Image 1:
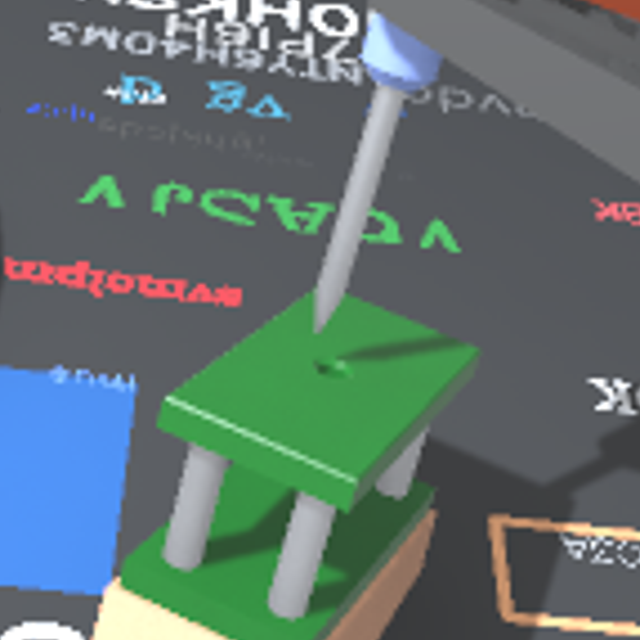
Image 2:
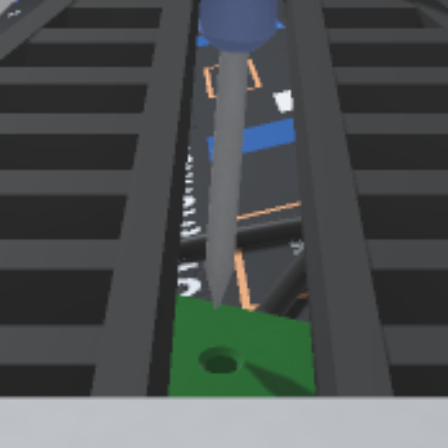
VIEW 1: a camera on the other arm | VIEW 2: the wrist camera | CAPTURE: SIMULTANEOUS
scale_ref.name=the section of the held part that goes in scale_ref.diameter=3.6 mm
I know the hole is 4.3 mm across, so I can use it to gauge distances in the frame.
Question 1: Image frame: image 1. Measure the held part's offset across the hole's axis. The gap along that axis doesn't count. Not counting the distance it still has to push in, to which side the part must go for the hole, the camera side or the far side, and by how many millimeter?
To the far side, 1.0 mm.
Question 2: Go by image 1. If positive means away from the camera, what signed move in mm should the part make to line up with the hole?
+1.0 mm
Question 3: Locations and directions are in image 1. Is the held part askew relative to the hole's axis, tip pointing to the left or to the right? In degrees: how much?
left, 1°
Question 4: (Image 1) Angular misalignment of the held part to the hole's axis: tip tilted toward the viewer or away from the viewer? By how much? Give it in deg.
toward, 4°
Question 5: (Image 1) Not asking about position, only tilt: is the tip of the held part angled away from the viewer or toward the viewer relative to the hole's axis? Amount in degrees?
toward, 4°
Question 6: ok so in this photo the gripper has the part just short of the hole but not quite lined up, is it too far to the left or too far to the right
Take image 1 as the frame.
too far to the left
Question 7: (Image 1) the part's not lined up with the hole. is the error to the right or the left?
to the left
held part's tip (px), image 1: (317, 332)
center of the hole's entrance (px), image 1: (333, 368)
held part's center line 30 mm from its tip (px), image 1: (383, 116)
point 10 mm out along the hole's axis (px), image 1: (352, 301)
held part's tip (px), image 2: (216, 308)
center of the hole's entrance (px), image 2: (221, 359)
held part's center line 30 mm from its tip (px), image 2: (232, 79)
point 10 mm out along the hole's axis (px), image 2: (221, 282)
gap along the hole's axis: 4.8 mm
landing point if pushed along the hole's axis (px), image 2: (216, 344)
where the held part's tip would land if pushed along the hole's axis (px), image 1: (308, 364)
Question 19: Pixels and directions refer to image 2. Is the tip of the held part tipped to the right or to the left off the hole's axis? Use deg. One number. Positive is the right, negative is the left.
-4
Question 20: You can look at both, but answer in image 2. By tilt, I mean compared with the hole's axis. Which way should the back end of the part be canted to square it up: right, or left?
It should be canted left.
